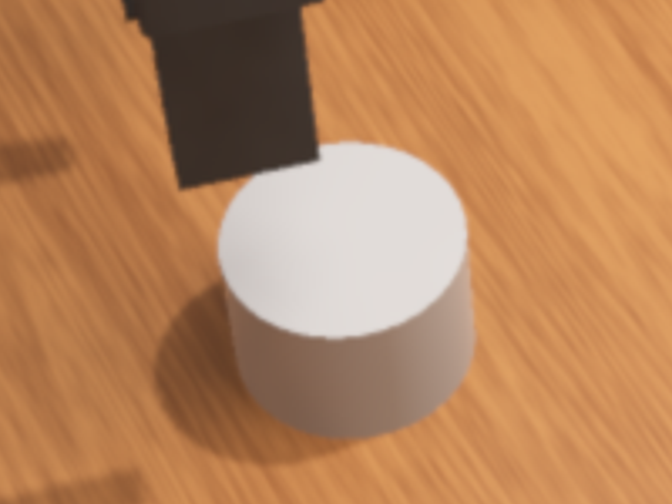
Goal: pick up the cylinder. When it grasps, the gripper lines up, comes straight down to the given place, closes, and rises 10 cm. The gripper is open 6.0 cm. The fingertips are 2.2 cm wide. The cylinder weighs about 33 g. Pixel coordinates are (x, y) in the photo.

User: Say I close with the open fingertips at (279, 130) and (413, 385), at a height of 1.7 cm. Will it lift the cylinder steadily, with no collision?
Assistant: Yes.
